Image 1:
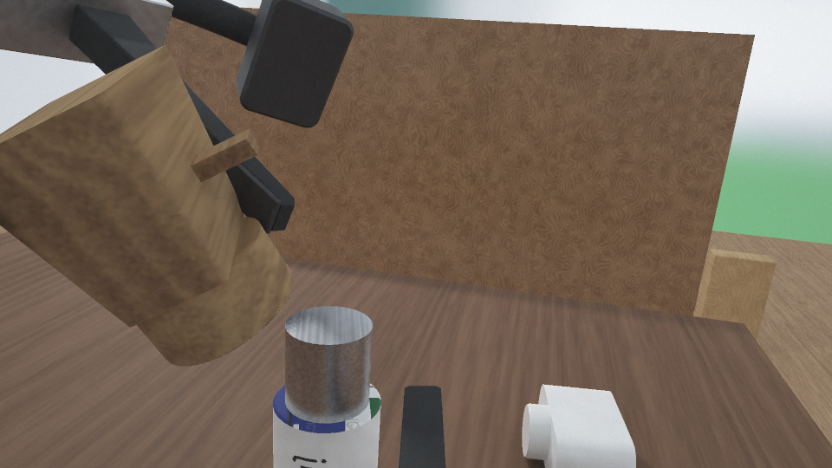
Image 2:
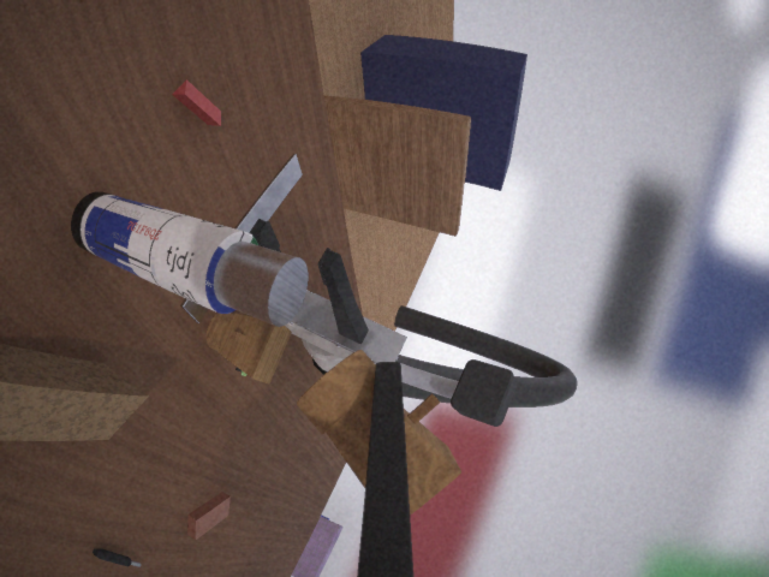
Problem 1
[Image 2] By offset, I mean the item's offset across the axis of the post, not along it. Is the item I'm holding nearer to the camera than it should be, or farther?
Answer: It's farther than it should be.

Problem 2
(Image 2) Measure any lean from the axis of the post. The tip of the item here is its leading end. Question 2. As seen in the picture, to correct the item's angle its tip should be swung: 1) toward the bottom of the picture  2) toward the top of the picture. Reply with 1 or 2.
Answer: 1

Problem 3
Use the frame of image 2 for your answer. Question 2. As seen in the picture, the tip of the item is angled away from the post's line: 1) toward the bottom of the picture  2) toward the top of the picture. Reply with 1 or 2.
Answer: 2

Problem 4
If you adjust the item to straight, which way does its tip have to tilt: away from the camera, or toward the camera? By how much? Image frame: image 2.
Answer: Away from the camera, 9 degrees

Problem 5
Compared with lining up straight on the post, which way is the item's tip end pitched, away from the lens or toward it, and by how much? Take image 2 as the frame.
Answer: Toward the lens, 9°

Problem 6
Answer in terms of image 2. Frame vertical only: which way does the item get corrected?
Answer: Toward the top

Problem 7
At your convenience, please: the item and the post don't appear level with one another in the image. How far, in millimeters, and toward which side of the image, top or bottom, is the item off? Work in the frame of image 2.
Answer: Toward the bottom, 21.1 mm
